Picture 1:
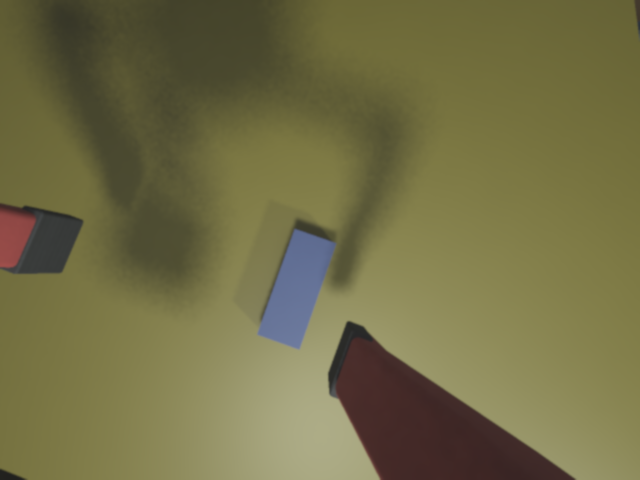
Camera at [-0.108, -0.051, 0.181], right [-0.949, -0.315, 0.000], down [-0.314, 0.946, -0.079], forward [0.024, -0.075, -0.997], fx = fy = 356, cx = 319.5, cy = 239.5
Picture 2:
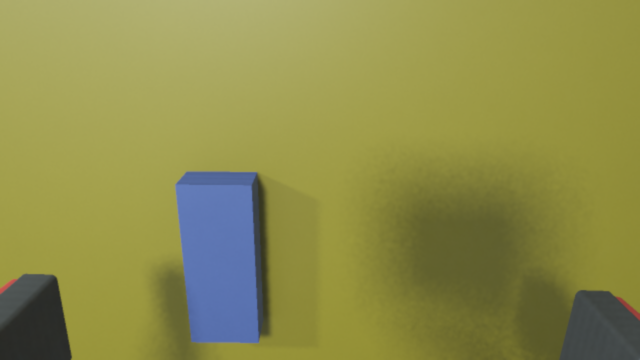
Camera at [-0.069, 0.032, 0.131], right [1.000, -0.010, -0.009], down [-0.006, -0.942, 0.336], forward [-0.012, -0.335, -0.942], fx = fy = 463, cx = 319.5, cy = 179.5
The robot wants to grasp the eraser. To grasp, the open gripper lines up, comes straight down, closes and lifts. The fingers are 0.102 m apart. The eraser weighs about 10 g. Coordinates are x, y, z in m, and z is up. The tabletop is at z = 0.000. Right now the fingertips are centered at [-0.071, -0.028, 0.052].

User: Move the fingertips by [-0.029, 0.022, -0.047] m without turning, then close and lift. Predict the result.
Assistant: It's held firmly, and lifts cleanly.

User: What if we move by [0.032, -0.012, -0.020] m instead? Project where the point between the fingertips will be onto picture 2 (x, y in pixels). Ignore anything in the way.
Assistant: [444, 314]

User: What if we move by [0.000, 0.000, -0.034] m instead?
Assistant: [317, 247]

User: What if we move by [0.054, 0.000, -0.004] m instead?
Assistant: [568, 312]

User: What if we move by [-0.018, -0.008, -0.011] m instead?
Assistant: [237, 326]
